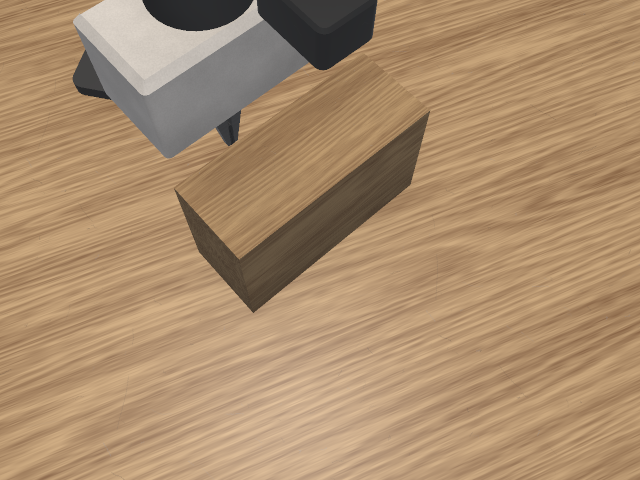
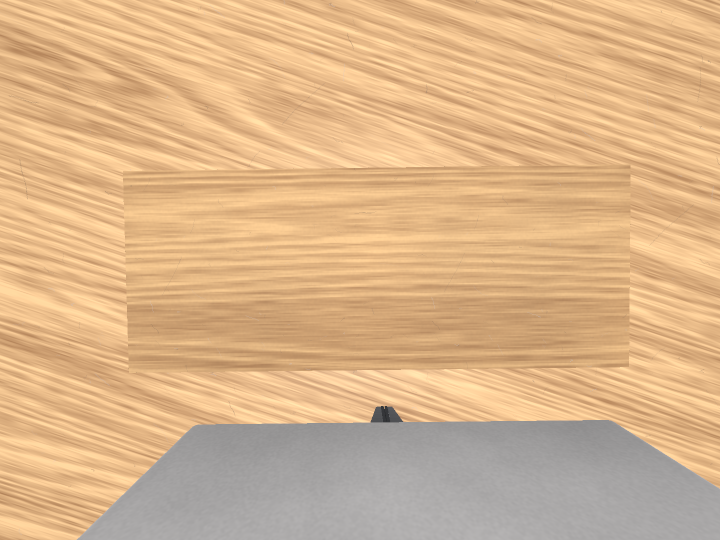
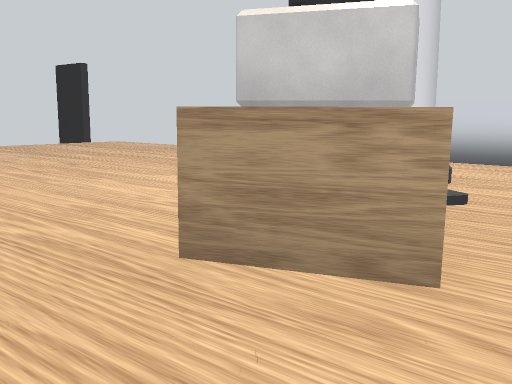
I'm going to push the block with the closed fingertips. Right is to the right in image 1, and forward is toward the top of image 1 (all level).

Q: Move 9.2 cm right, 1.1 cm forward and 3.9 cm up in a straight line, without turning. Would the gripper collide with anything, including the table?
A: Yes
